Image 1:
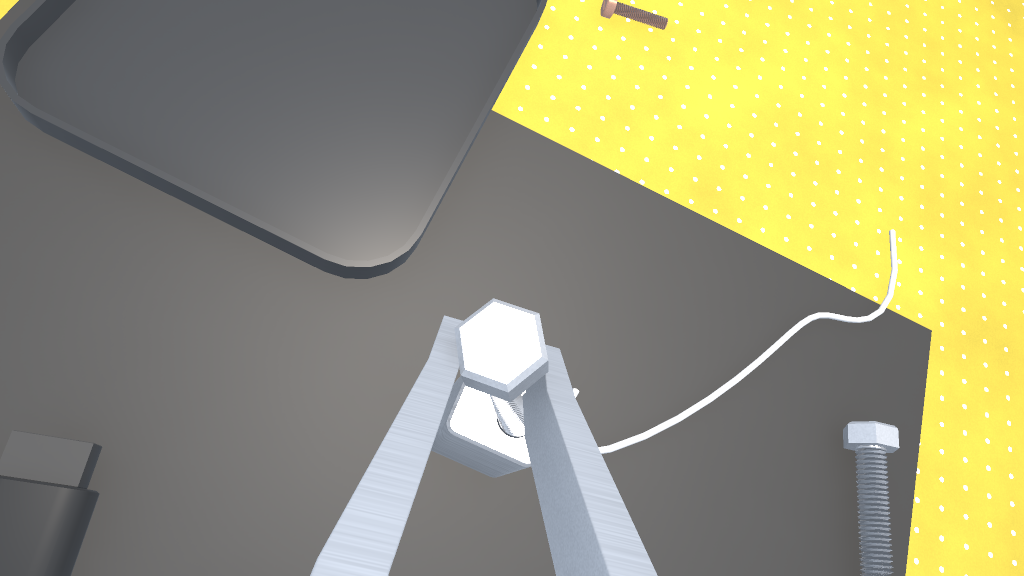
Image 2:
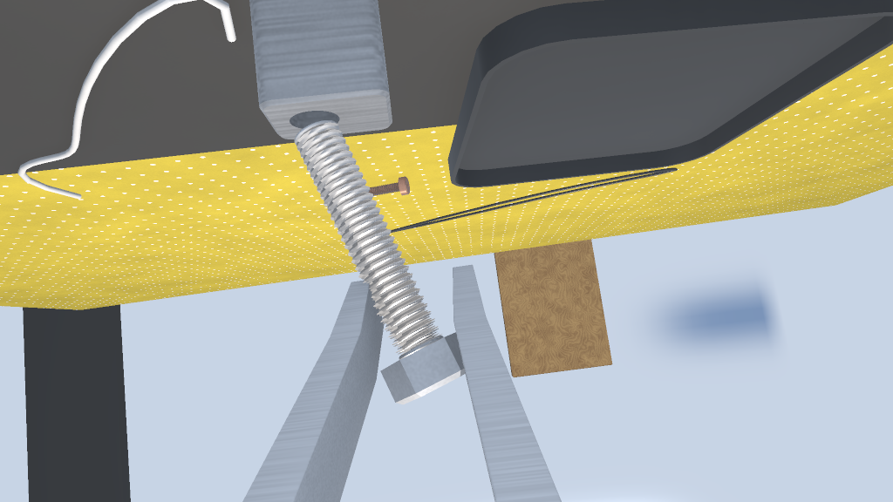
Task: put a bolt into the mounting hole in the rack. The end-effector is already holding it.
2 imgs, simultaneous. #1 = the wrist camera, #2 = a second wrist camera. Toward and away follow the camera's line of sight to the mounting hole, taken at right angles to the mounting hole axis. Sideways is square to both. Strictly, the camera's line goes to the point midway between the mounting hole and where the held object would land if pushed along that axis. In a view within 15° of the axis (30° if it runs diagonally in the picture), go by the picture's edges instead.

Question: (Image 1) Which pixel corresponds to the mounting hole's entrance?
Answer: (515, 417)

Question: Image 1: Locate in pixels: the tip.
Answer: (518, 418)

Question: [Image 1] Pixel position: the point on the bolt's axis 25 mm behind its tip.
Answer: (513, 396)

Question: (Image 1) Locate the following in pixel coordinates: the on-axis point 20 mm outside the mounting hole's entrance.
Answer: (534, 406)

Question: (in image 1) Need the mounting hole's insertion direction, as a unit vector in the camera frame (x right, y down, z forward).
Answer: [-0.26, 0.33, 0.91]

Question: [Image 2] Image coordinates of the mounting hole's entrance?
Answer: (314, 120)

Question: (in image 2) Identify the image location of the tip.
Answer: (315, 132)

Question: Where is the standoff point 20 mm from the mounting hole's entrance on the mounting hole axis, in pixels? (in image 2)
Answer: (322, 197)

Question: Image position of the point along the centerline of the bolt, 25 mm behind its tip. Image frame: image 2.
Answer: (358, 219)

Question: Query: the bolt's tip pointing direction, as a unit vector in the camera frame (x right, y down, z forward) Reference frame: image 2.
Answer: [-0.45, -0.88, 0.16]

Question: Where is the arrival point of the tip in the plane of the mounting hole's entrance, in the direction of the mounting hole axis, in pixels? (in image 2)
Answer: (314, 119)

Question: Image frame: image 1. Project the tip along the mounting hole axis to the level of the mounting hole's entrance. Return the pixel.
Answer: (515, 419)

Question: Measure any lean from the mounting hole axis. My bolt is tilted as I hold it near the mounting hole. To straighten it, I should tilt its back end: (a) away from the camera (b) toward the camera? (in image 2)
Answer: a

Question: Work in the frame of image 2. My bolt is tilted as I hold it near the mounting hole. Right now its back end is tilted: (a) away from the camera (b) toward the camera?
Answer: b

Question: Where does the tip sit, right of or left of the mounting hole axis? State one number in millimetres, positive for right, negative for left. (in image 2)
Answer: -0.1

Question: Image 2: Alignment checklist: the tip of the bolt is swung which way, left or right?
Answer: left

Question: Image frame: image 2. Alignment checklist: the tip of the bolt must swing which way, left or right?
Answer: right
